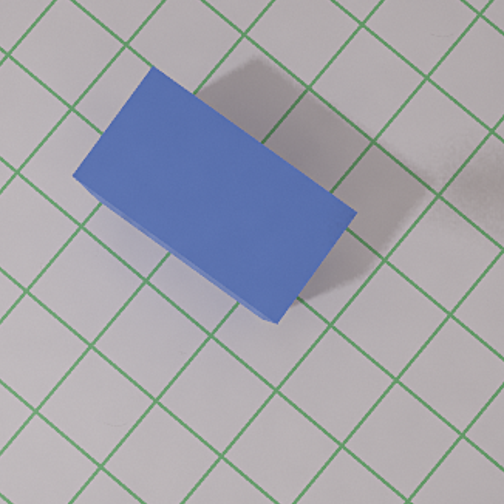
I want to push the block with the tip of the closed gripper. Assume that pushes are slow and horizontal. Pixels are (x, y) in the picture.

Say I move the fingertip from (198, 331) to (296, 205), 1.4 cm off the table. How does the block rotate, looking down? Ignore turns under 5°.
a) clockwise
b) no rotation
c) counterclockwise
c
